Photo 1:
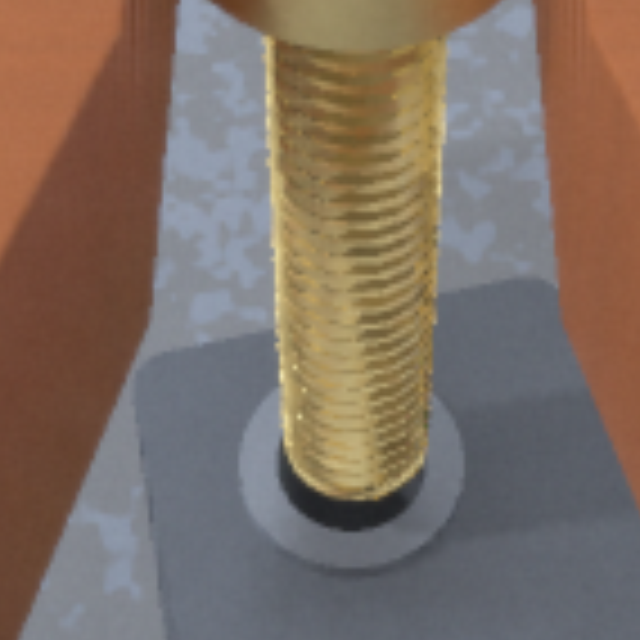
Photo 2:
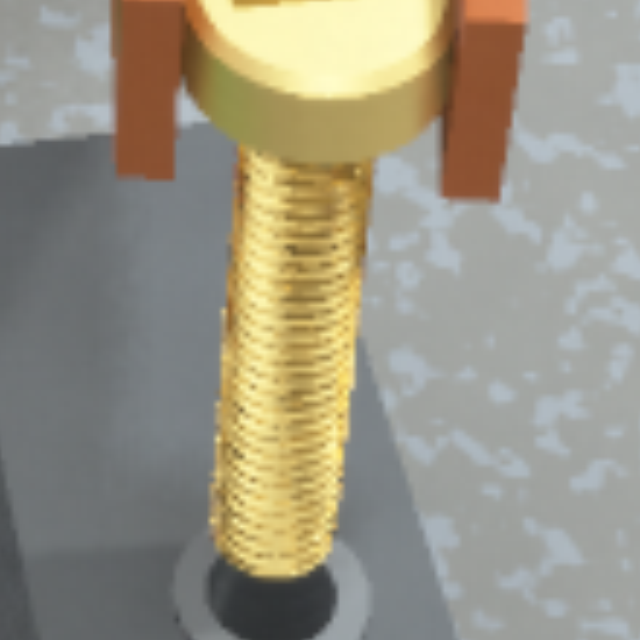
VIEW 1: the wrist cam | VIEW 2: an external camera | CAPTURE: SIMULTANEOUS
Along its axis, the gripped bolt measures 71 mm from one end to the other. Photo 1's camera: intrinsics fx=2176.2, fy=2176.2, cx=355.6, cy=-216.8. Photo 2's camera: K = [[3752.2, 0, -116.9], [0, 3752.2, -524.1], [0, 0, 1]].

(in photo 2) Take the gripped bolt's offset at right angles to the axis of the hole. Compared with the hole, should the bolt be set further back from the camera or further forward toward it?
Further forward
